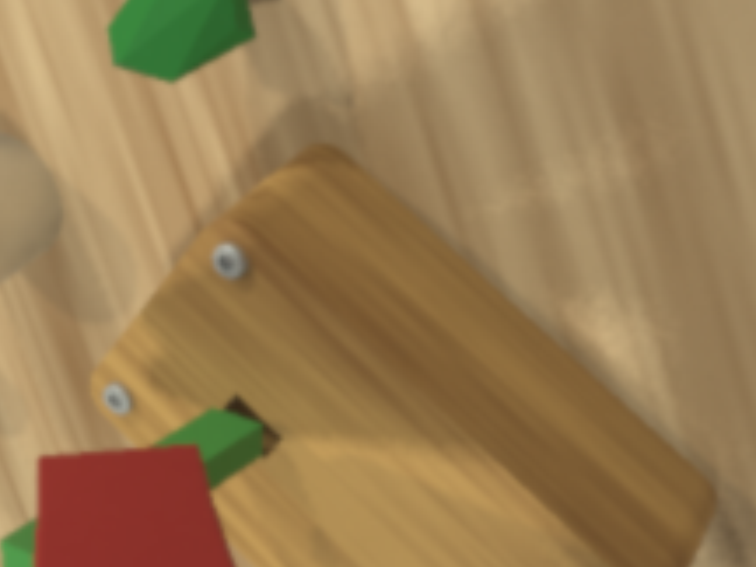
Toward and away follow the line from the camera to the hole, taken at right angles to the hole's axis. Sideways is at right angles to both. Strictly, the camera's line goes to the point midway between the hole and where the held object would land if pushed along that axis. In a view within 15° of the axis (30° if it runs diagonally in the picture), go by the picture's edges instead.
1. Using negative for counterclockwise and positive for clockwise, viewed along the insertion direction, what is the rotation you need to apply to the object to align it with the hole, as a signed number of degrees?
+39°

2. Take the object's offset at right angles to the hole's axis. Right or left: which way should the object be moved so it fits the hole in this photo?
right

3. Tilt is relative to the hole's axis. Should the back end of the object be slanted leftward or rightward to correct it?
It should be slanted rightward.
